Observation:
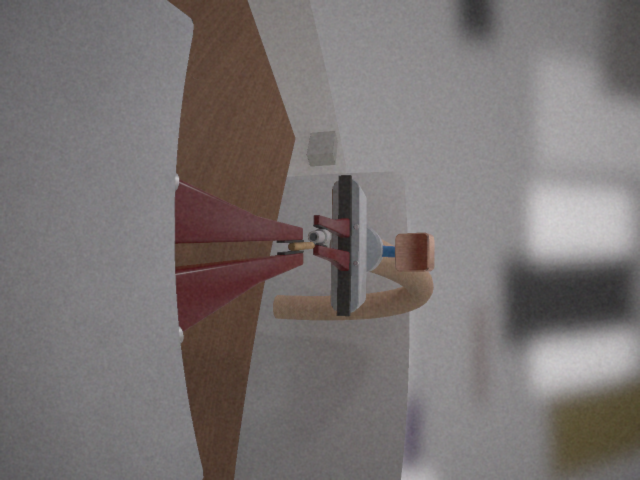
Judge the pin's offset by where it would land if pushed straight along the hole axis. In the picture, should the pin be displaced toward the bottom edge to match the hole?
No

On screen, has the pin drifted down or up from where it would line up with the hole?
Down

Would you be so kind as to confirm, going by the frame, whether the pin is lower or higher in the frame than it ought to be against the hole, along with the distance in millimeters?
Lower, 5.1 mm
